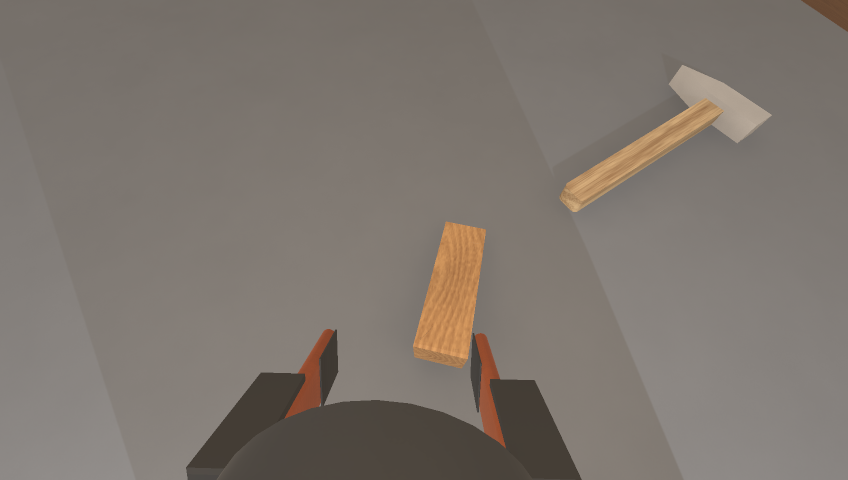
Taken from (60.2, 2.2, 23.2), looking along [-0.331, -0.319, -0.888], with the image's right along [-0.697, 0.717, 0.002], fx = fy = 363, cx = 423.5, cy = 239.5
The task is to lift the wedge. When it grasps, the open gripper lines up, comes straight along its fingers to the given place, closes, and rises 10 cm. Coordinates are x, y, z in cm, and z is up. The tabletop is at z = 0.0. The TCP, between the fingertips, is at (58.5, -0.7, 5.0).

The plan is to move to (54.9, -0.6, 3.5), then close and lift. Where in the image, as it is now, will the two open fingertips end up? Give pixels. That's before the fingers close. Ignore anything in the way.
(394, 310) and (512, 313)

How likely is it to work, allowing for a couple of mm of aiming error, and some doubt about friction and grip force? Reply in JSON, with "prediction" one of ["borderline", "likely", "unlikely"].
{"prediction": "likely"}

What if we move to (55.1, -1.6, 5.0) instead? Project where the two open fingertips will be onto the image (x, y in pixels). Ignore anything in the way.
(376, 291) and (500, 294)
